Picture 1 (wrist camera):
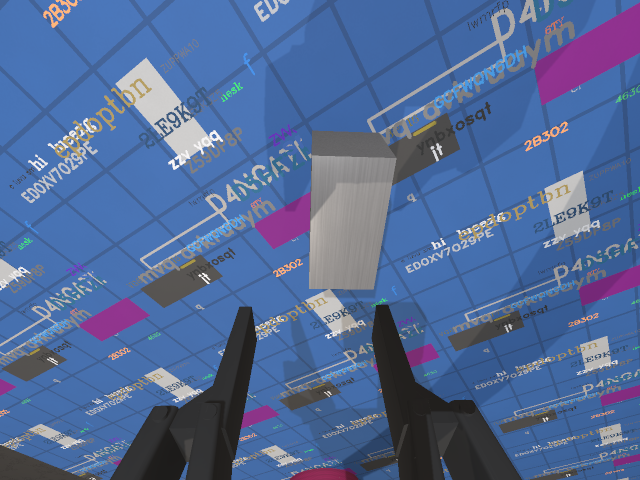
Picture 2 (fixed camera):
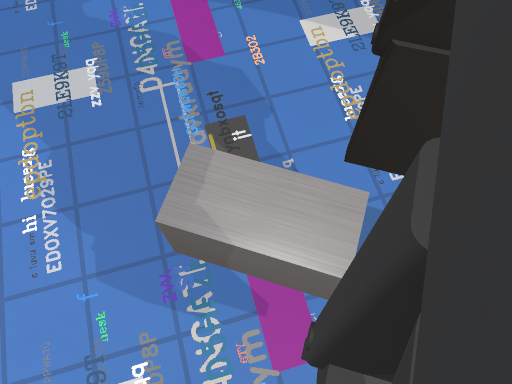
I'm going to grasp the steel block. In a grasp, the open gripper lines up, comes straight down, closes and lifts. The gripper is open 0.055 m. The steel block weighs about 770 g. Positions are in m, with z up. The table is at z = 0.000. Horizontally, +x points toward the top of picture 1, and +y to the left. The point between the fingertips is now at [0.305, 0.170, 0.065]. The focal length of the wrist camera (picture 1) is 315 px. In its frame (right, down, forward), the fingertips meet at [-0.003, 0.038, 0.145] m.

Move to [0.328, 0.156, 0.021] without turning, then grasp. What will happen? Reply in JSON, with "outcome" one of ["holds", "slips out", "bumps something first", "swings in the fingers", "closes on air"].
{"outcome": "holds"}

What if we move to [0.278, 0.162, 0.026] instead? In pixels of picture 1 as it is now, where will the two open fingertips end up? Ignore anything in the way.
[283, 305] and [372, 304]

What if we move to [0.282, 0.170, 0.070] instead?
[258, 366] and [371, 364]

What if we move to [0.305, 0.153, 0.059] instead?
[291, 313] and [406, 312]

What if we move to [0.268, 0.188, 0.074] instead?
[224, 391] and [335, 389]

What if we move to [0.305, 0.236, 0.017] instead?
[153, 263] and [247, 262]

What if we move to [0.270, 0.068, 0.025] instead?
[432, 312] and [518, 311]

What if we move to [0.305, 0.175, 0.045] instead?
[251, 294] and [358, 293]

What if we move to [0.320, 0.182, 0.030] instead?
[238, 253] and [342, 252]
